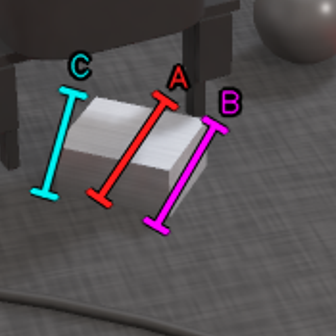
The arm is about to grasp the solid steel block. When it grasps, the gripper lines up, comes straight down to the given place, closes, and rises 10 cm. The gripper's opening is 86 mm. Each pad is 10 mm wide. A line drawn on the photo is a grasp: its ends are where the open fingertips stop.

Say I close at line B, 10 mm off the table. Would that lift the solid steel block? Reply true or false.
true
